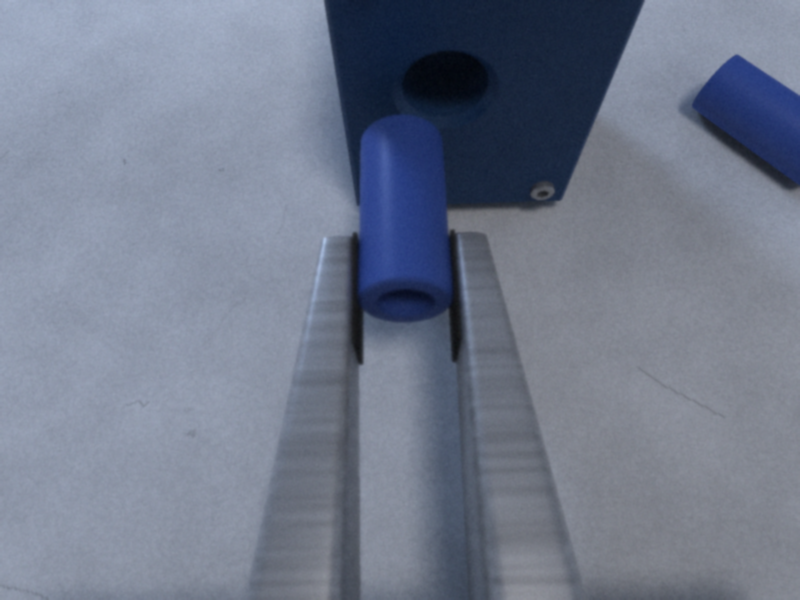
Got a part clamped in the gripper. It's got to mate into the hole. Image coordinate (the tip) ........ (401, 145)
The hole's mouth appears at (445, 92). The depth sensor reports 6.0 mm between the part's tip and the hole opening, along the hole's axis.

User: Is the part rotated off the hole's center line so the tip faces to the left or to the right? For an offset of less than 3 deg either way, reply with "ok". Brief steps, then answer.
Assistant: Tip at (401, 145)
20 mm back along its center line: (404, 248)
If it were straight, that would be at (404, 252)
The difference has a component of 0.2 px to the right
At about 6.72 px/mm, that's 0.2 / 6.72 = 0.0 mm
Its tail end leans asin(0.0 / 20) = 0° that way
So: ok

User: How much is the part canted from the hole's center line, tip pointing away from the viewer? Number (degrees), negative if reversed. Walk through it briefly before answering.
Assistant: If it were straight, the part would be seen about 51° from end-on
It's seen about 47° from end-on
Its tail end leans 51 - 47 = 4° toward the viewer, so its tip points away from the viewer
So: 4

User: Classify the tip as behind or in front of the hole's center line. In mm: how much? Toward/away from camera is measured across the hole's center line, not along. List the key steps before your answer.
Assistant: Tip at (401, 145), hole at (445, 92)
Gap along the axis ≈ 6.0 mm
Pushed straight in, it lands at (400, 116)
Its miss has a component of 21.2 px away from the viewer
Scale that way ≈ 4.39 px/mm
Offset = 21.2 / 4.39 = 4.8 mm
So: behind, 4.8 mm

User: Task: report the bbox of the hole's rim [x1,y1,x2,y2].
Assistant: [402, 58, 489, 122]

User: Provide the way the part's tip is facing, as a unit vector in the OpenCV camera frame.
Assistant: [-0.02, -0.88, 0.47]

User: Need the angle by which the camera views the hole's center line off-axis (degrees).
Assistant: 46 deg
